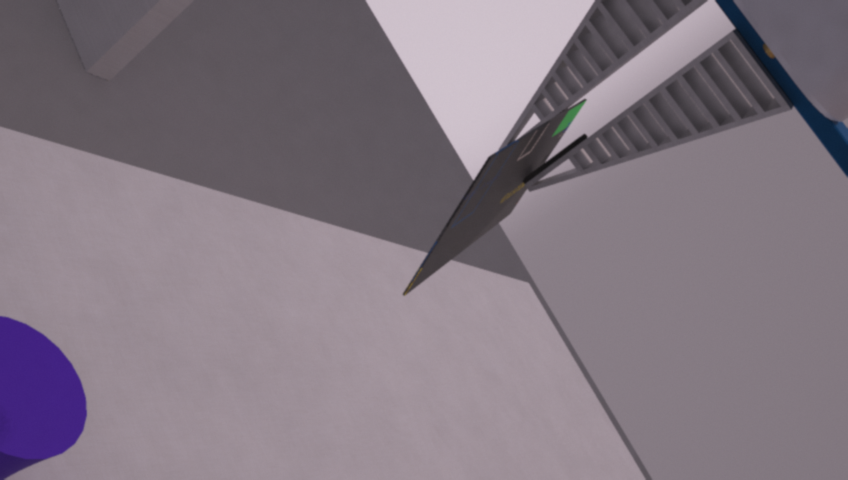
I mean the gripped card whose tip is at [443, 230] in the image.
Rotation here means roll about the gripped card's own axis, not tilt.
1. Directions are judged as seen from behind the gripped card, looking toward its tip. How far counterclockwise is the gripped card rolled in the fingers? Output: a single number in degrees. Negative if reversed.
-18.0
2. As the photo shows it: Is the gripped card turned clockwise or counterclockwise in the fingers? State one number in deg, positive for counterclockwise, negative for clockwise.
+18.0
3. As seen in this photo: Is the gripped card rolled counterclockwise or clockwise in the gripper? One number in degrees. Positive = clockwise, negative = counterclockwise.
-18.0
